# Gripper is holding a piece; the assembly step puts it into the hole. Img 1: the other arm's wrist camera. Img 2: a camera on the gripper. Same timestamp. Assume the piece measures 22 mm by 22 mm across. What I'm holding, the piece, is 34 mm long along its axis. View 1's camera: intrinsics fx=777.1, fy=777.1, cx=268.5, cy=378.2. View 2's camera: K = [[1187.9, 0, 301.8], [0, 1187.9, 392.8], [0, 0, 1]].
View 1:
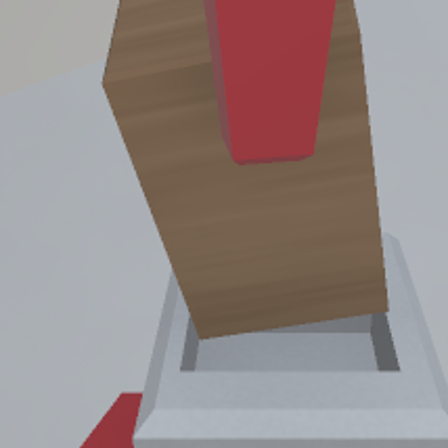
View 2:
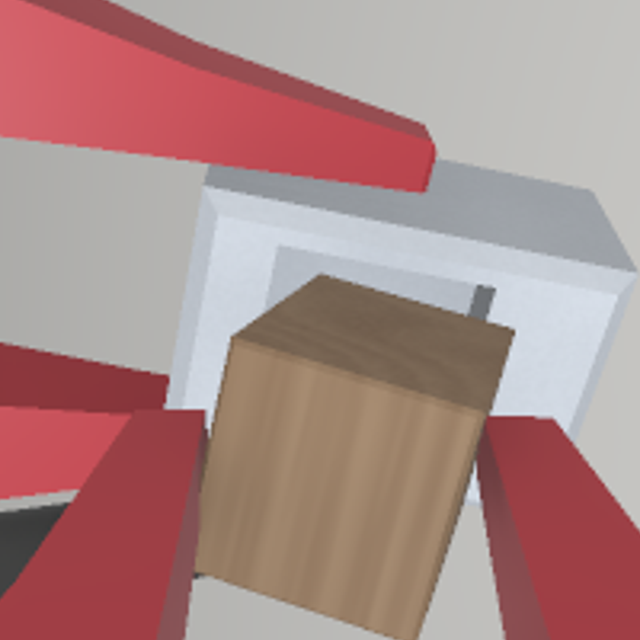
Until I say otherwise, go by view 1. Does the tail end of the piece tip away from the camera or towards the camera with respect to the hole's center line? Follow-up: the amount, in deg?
towards, 16°
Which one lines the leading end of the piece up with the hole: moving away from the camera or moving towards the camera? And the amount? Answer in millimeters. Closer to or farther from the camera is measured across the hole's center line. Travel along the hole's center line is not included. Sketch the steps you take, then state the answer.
View 1: leading end at (289, 264), hole at (288, 316)
View 2: leading end at (392, 393), hole at (362, 363)
Let g be the gap along the axis, d the offset away from view 1's camera, and s the offset to the right in view 1
s ≈ 0.1 mm
In view 1 it looks 6.5 mm out along the axis: 0.87 g + 0.5 d = 6.5
In view 2 it looks 3.1 mm across the axis (right is positive): 0.95 d - 0.3 s = 3.1
Solving: g = 5.6 mm, d = 3.3 mm
Answer: towards, 3.3 mm
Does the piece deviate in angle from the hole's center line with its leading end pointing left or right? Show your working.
Leading end at (289, 264)
10 mm back along its center line: (274, 200)
If it were straight, that would be at (290, 187)
The difference has a component of 15.5 px left
At about 8.63 px/mm, that's 15.5 / 8.63 = 1.8 mm
Its tail end leans asin(1.8 / 10) = 10° that way, so its leading end points right
Answer: right
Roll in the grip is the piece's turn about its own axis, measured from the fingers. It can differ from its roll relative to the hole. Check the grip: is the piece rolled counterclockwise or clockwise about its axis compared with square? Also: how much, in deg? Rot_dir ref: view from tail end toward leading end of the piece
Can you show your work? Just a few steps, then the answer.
Across its leading end, its midline runs from (207, 278) to (373, 251)
Square in the fingers, that would run from (208, 290) to (369, 239)
So it's rolled about 13° clockwise
Answer: clockwise, 13°
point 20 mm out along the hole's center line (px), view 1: (290, 159)
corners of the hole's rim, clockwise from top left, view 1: (196, 272), (375, 272), (400, 371), (179, 371)
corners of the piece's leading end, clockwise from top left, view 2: (324, 278), (510, 331), (458, 506), (282, 451)
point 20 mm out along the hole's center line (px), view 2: (367, 457)
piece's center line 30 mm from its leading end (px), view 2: (333, 481)
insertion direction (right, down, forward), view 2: [0.02, -0.49, 0.87]
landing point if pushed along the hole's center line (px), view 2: (389, 370)
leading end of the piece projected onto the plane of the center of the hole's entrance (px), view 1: (288, 304)
